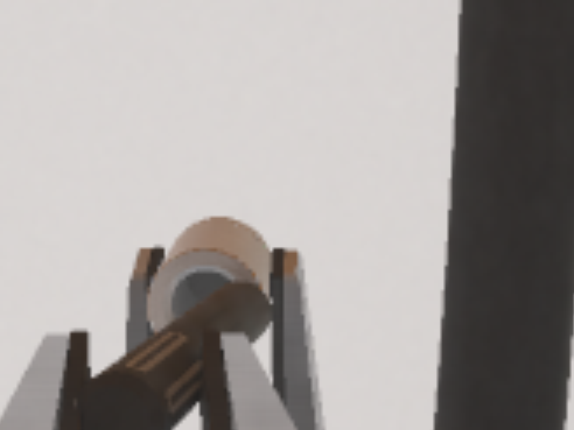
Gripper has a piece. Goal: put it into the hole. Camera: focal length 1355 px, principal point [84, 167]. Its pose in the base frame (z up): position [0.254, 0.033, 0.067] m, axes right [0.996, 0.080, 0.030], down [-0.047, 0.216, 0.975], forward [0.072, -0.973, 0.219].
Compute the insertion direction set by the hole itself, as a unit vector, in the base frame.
[0.25, -0.96, 0.09]

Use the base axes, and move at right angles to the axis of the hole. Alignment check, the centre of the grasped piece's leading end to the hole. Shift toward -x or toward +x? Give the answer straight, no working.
-x

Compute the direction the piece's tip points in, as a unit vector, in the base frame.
[0.35, -0.92, 0.18]

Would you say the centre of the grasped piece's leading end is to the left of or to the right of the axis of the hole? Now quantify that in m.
right, 0.0064 m

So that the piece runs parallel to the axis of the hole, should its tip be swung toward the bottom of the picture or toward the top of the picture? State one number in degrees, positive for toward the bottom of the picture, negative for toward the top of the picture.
-5

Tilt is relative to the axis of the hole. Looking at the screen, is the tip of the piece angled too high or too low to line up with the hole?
Too low
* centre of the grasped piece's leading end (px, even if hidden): [242, 310]
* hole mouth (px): [205, 306]
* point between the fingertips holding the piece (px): [145, 372]
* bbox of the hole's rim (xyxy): [170, 272, 241, 341]
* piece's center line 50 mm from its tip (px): [181, 362]
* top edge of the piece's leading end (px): [242, 287]
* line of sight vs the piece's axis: 13°

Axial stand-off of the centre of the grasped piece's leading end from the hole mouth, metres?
Can't tell exactly when looking along the axis: roughly 0.0000 to 0.0160 m. A side view would settle it.
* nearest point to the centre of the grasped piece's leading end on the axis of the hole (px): [204, 309]
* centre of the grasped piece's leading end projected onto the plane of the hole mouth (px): [242, 307]
